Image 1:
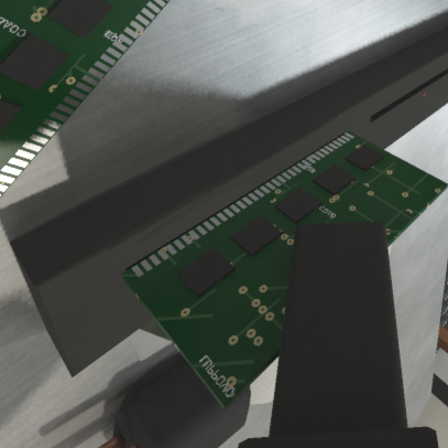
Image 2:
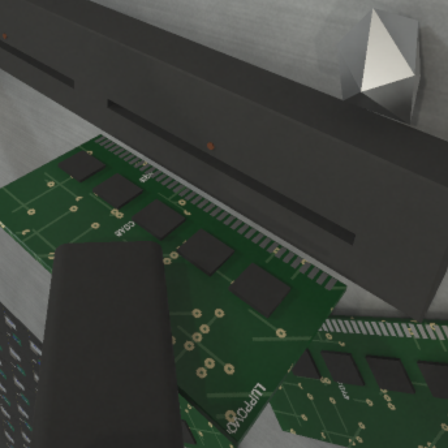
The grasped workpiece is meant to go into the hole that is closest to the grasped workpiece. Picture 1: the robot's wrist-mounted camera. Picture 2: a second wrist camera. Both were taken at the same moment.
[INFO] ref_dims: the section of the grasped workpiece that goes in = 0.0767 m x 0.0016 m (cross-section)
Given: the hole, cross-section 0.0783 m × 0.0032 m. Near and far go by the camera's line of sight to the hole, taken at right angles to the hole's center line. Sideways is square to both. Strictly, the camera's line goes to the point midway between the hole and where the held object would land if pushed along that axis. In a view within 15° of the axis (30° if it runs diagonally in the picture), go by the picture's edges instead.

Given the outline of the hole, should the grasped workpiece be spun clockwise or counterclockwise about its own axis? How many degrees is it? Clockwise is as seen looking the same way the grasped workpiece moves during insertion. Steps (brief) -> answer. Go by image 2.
Across its leading end, its midline runs from [105, 138] to [339, 283]
Matched to the hole, that would run from [105, 138] to [339, 283]
So it's rolled about 0°
Answer: 0°
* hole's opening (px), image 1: [257, 190]
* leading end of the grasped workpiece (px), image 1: [259, 188]
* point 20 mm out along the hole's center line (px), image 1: [300, 224]
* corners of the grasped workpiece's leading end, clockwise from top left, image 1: [128, 268], [345, 132], [345, 136], [129, 273]
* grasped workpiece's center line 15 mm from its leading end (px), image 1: [293, 214]
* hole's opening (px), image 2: [209, 159]
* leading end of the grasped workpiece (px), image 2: [202, 198]
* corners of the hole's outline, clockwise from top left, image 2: [107, 98], [355, 234], [351, 245], [107, 107]
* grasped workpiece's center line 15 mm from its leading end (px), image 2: [164, 229]
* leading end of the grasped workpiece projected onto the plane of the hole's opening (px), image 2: [217, 187]
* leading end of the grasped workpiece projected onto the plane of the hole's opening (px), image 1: [246, 178]

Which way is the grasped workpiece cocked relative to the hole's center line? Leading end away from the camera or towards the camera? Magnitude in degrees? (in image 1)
away, 1°
